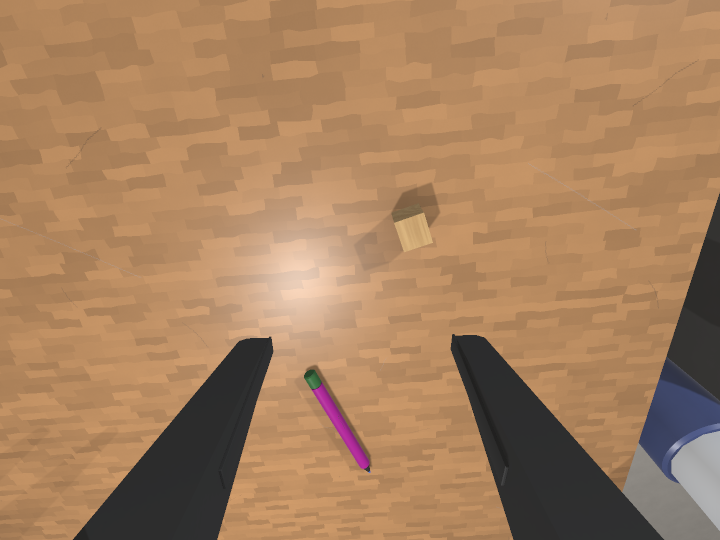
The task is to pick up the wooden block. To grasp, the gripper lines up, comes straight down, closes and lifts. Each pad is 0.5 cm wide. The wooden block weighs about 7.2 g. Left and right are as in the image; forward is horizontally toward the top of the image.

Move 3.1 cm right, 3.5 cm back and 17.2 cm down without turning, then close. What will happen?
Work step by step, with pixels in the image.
Open fingertips: [371, 238] and [433, 238]
Their height above the table: 1.3 cm
Way in: clear.
The fingers overlap it by 1.1 cm from their tips.
Width at the pads: 2.1 cm
Once gripped, the pads press on it about 5° from head-on.
Weight: about 7.2 g
Center of mass: [411, 227], 0.9 cm horizontally from the middle of where it's gripped
The pads can hold that.
Answer: It's held firmly, and lifts cleanly.
